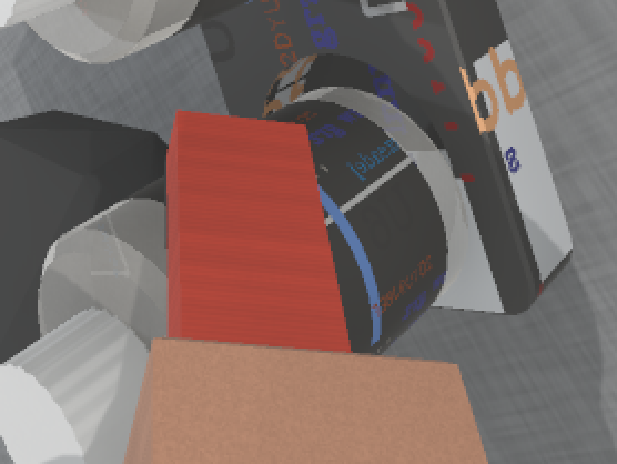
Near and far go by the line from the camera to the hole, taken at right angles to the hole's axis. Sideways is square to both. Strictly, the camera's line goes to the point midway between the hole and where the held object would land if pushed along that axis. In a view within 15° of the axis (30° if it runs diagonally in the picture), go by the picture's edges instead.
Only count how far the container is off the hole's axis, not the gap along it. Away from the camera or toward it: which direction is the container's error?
Toward the camera.
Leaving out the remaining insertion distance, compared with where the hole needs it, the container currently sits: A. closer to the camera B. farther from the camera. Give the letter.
A
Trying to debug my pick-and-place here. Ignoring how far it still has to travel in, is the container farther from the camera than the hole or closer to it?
Closer
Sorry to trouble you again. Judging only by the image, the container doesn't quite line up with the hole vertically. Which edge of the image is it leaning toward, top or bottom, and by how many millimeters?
Bottom, 4.9 mm
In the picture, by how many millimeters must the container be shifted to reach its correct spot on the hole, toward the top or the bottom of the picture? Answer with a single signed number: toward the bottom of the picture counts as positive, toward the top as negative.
-4.9 mm
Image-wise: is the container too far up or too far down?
Too far down
